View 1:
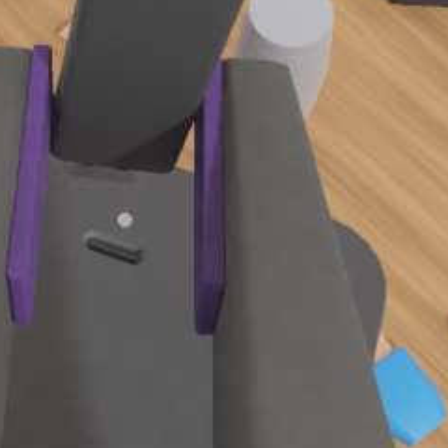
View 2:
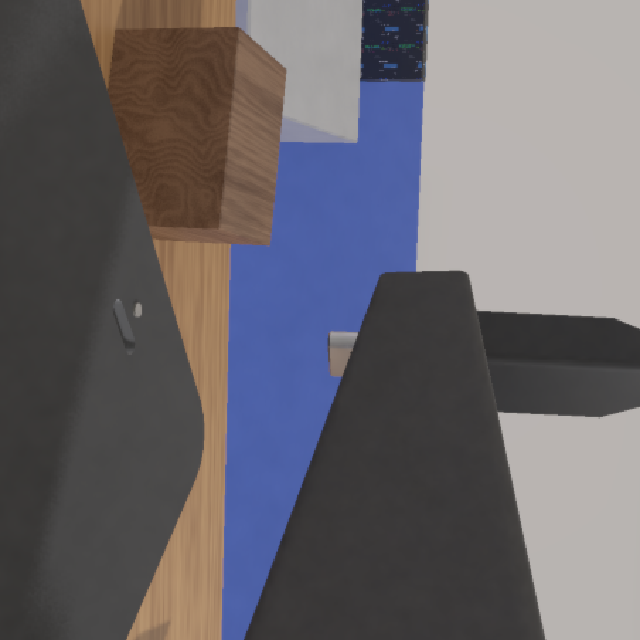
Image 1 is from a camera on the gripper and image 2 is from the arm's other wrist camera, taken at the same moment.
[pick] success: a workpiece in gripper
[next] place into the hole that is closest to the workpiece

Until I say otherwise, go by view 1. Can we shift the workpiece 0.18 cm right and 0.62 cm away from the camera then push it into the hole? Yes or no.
No. Tilt the workpiece's tail end 9 deg left, pivoting on its tip. Roll it 18 deg clockwise, as seen from its tail end. Then make that move, and push it straight in.

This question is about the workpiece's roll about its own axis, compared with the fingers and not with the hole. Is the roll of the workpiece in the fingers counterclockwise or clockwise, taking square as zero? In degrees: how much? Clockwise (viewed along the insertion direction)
0 deg

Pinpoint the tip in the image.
[101, 171]

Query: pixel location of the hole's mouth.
[113, 247]

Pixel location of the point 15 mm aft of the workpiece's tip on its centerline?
[126, 91]

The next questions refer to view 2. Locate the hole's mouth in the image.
[124, 327]

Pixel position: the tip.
[329, 353]

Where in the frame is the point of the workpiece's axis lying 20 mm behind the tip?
[484, 362]

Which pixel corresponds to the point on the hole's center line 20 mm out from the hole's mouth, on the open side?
[263, 324]

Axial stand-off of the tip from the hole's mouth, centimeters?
3.04 cm

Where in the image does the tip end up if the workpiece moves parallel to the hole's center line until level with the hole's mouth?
[105, 357]

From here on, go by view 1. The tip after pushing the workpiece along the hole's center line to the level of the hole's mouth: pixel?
[99, 290]

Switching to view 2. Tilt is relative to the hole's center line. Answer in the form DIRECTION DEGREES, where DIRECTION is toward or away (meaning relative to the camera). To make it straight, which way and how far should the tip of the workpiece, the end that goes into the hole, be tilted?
away 8

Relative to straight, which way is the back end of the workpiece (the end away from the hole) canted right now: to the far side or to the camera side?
Far side
